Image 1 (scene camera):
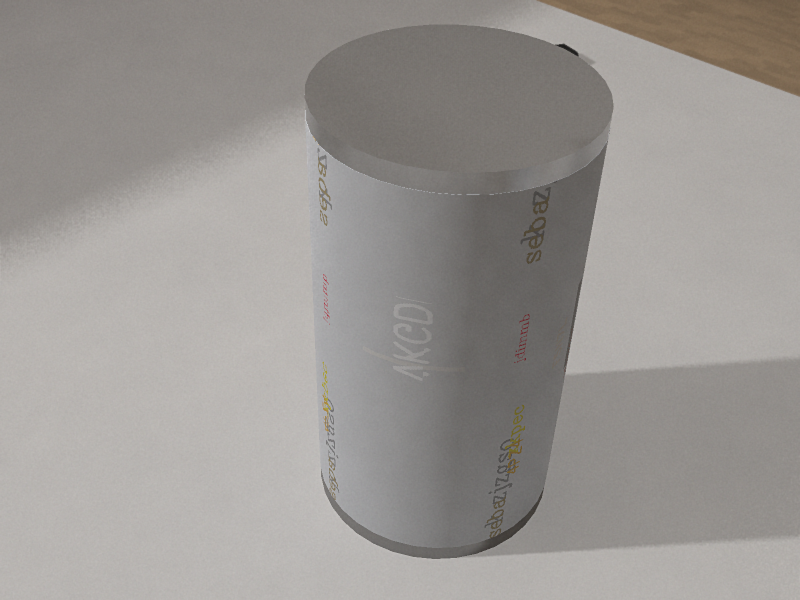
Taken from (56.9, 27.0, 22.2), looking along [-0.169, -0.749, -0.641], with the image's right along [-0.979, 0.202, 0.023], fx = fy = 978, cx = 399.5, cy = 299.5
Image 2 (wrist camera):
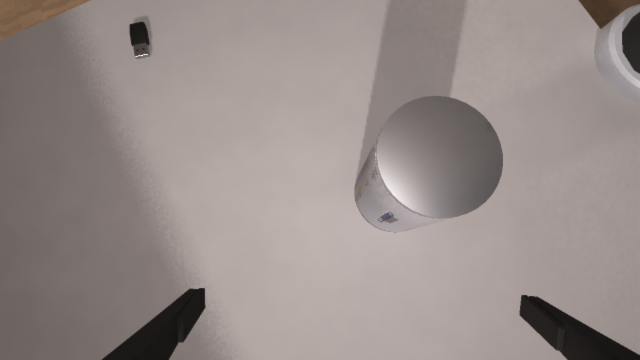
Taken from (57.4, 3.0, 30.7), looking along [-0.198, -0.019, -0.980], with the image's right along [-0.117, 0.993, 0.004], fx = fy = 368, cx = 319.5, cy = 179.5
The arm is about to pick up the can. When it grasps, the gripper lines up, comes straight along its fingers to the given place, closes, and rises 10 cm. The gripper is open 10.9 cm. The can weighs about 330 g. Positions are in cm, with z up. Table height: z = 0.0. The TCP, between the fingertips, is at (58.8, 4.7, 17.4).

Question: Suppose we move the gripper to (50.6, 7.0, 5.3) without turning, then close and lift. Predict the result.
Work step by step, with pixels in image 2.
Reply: Open fingertips: (309, 162) and (462, 166)
Their height above the table: 5.3 cm
Way in: clear.
The fingers overlap it by 7.5 cm from their tips.
Width at the pads: 6.4 cm
Once gripped, the pads press on it about 5° from head-on.
Weight: about 330 g
Center of mass: (410, 178)
The pads can hold that.
Answer: It's held firmly, and lifts cleanly.

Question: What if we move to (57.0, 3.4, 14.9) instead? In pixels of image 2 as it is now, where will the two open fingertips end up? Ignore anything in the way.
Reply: (201, 244) and (459, 250)

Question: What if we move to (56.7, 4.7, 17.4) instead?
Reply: (215, 237) and (520, 243)
